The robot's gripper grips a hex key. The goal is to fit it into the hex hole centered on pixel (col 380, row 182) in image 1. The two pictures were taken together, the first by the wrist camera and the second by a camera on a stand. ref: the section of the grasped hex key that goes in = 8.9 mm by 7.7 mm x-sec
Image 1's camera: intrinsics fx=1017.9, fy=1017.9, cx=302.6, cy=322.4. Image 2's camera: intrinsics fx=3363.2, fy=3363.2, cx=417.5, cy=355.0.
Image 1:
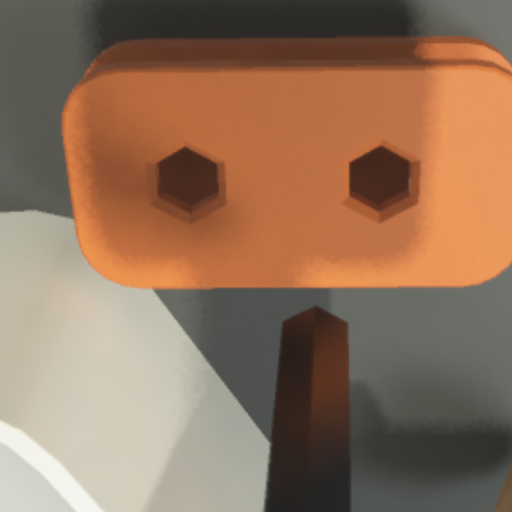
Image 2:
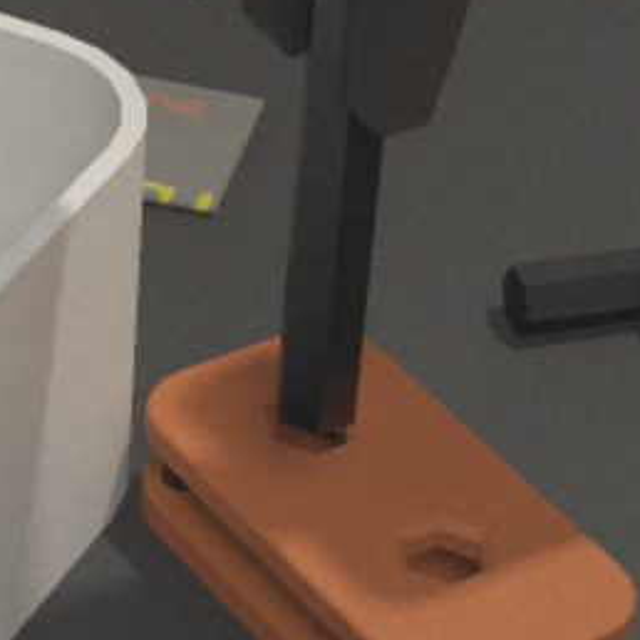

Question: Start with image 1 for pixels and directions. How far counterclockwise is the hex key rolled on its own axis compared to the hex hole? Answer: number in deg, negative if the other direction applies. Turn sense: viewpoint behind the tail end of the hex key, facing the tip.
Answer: -1

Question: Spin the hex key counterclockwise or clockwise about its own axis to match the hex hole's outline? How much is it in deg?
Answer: Counterclockwise, 1°

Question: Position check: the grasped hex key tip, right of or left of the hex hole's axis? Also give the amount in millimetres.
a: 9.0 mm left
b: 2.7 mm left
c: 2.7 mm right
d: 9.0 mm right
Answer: a

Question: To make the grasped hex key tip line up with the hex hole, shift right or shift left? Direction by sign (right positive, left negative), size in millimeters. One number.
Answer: 9.0

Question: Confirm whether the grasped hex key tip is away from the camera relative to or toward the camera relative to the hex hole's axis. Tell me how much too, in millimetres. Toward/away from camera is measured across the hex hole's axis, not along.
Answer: Away, 12.0 mm

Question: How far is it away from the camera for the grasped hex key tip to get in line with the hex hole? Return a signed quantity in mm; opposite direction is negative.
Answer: -12.0

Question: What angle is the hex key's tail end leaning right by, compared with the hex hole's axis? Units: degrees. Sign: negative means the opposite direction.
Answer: -1
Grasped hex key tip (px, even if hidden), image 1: (315, 336)
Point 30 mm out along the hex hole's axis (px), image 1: (395, 293)
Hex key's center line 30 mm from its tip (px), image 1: (308, 496)
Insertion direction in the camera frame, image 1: [0.01, -0.50, 0.87]
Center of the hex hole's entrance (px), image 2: (445, 549)
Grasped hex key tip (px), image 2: (314, 413)
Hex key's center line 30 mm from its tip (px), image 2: (338, 164)
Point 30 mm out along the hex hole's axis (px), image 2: (474, 319)
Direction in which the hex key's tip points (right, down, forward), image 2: [-0.09, 0.81, 0.58]
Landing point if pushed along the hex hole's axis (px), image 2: (302, 543)
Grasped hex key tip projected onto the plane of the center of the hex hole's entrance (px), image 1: (315, 270)
